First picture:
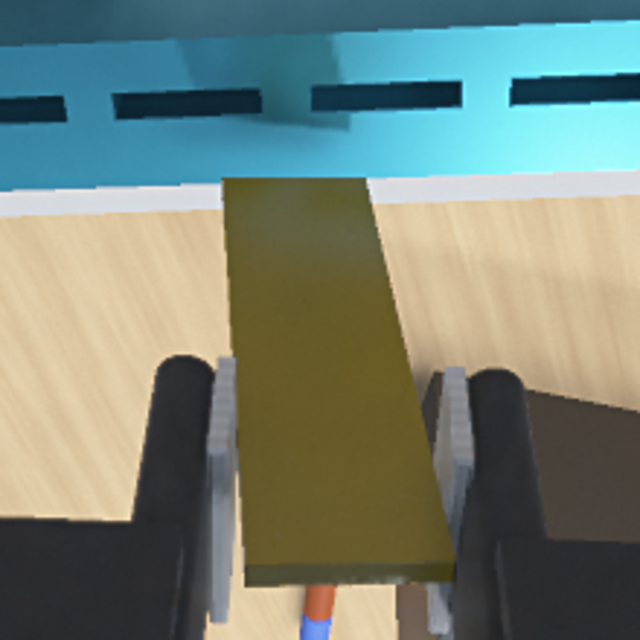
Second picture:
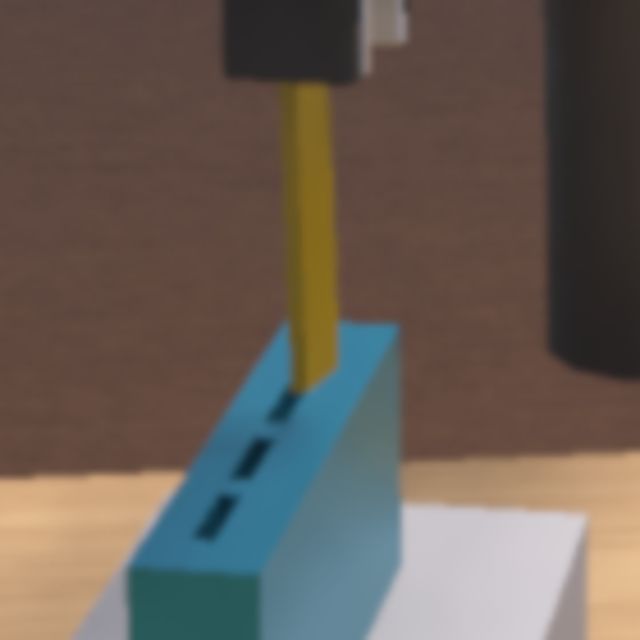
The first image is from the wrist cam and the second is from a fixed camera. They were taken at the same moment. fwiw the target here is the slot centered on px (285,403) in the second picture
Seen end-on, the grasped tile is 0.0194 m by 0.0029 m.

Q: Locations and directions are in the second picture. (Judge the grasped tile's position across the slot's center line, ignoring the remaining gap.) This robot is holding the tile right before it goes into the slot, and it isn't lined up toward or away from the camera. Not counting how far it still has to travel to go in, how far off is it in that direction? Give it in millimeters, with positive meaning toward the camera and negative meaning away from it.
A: +14.1 mm

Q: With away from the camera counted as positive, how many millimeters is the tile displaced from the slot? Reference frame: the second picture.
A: -14.1 mm

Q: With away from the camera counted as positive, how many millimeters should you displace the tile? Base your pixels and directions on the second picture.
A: 14.1 mm

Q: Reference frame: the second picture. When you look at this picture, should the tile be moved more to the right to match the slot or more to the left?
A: left

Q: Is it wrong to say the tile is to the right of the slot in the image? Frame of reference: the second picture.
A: No

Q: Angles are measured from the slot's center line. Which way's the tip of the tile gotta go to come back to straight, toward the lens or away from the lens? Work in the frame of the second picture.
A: Away
